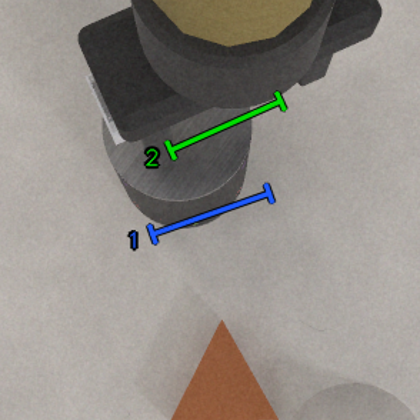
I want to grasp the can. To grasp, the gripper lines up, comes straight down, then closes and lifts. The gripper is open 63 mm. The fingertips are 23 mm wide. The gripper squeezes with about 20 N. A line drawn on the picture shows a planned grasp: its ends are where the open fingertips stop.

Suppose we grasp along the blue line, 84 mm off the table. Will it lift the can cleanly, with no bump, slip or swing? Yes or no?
No
